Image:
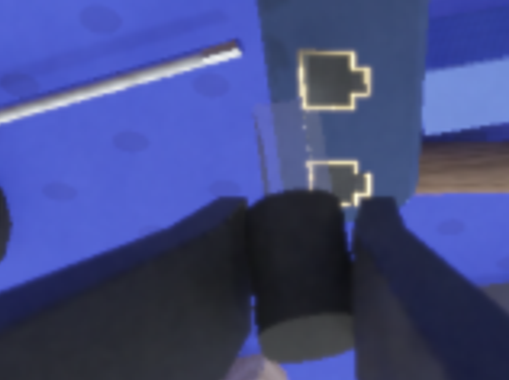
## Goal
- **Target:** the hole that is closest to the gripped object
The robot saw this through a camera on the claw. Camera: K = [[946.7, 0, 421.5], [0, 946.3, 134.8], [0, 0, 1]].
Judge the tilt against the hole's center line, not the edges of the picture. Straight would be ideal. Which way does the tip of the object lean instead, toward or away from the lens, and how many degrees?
Toward the lens, 6.3°
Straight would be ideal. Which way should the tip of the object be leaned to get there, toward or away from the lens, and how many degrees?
Away from the lens, 6.3°
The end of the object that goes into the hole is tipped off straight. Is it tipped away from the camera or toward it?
toward
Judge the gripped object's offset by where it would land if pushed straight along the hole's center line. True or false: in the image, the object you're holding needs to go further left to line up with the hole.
False
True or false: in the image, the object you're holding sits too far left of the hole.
True
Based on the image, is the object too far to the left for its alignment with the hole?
Yes
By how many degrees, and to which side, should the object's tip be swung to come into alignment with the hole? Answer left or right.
12.0 degrees, right
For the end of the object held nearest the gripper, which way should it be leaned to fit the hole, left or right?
left
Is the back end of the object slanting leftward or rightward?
It slants rightward.
